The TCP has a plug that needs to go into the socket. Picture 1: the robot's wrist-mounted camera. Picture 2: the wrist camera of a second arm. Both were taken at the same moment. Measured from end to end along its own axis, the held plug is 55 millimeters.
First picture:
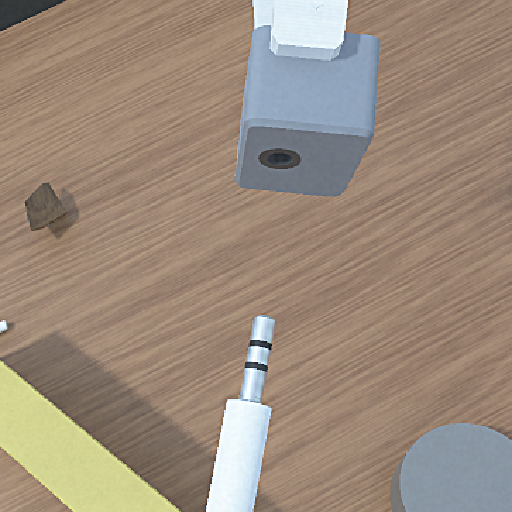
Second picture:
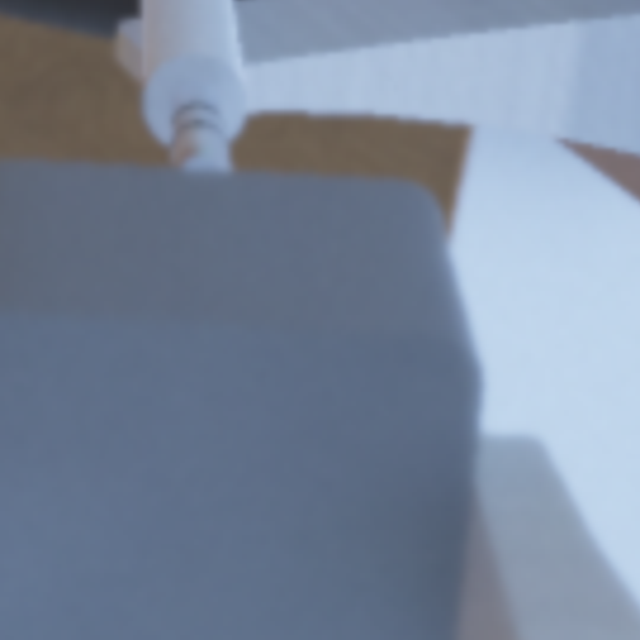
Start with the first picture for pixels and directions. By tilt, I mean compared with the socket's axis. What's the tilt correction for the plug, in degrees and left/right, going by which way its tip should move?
5° left
